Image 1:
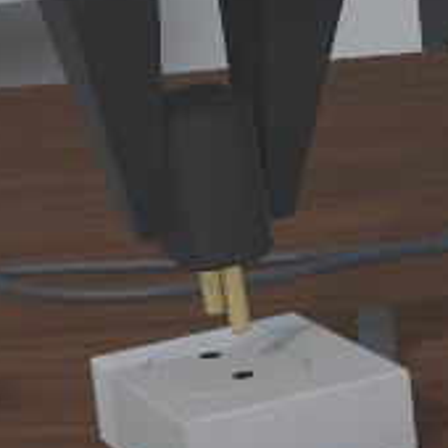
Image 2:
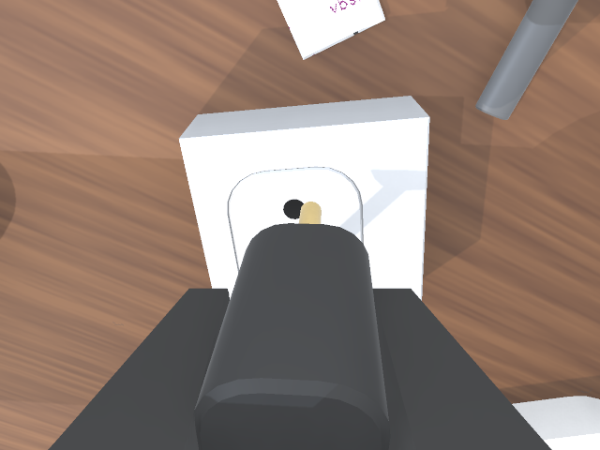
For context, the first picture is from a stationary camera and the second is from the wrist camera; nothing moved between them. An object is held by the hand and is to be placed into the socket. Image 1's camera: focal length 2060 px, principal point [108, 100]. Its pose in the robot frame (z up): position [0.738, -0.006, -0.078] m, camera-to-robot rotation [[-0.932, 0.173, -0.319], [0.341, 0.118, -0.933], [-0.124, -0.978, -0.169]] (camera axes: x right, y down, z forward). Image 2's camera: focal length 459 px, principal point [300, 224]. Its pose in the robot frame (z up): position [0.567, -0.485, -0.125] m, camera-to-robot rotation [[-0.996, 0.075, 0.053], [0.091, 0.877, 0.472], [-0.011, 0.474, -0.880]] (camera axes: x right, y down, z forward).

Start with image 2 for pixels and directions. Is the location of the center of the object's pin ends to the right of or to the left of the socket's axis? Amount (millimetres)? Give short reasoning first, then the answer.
Tip at [310, 248], socket at [298, 244]
Gap along the axis ≈ 8.6 mm
Pushed straight in, it lands at [310, 229]
Its miss has a component of 11.9 px to the right
Scale that way ≈ 4.19 px/mm
Offset = 11.9 / 4.19 = 2.8 mm
Answer: right, 2.8 mm
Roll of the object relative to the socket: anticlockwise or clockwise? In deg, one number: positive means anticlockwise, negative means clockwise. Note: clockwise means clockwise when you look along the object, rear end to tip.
-5
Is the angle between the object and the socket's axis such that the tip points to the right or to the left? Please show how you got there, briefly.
Tip at [310, 248]
30 mm back along its center line: [302, 344]
If it were straight, that would be at [312, 344]
The difference has a component of 10.0 px to the left
At about 6.14 px/mm, that's 10.0 / 6.14 = 1.6 mm
Its rear end leans asin(1.6 / 30) = 3° that way, so its tip points to the right
Answer: right
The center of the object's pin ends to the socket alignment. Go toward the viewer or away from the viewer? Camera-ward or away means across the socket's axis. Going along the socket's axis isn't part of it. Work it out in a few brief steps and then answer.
Image 2: tip at [310, 248], socket at [298, 244]
Image 1: tip at [228, 322], socket at [226, 365]
Let g be the gap along the axis, d the offset away from image 2's camera, and s the offset to the right in image 2
s ≈ 2.9 mm
In image 2 it looks 0.8 mm out along the axis: 0.51 g + 0.86 d - 0.02 s = 0.8
In image 1 it looks 9.6 mm out along the axis: 0.95 g - 0.29 d + 0.08 s = 9.6
Solving: g = 8.6 mm, d = -4.1 mm
Answer: away
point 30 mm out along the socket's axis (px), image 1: [211, 238]
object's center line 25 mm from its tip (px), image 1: [210, 218]
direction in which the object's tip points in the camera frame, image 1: [0.17, 0.97, 0.19]
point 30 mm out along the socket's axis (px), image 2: [295, 328]
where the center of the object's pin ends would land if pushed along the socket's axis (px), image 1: [232, 358]
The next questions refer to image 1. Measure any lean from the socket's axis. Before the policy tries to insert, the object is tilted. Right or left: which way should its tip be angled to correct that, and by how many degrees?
Left, 3 degrees
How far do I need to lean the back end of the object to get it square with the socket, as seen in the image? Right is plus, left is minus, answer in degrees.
3°
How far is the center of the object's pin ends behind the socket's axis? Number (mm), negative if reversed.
4.8
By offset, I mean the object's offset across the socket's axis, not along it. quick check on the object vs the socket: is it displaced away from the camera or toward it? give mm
away from the camera, 4.8 mm
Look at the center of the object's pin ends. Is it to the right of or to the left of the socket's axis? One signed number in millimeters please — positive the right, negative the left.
1.6
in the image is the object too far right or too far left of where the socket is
too far right
